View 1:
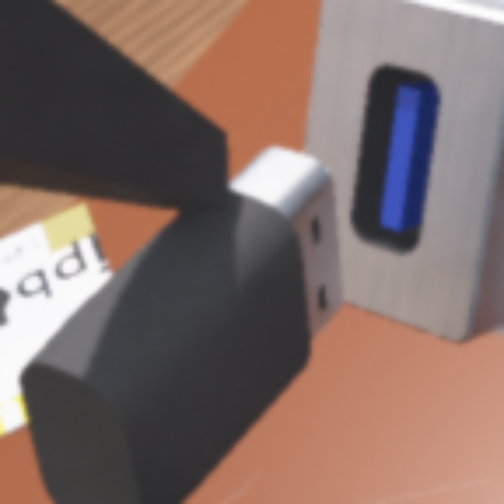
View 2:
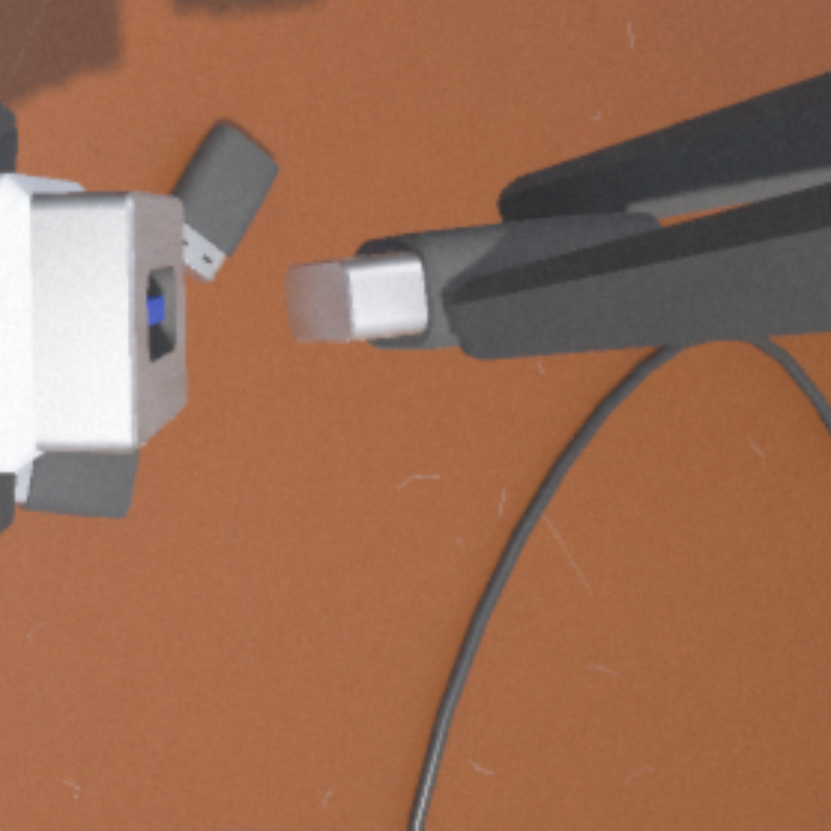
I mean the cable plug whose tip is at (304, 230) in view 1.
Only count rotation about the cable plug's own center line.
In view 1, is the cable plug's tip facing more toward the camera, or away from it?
away
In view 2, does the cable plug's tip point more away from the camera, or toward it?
toward
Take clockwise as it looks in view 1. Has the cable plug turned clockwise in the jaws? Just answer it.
yes
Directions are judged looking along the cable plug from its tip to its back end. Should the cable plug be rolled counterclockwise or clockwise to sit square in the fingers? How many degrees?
24 deg clockwise
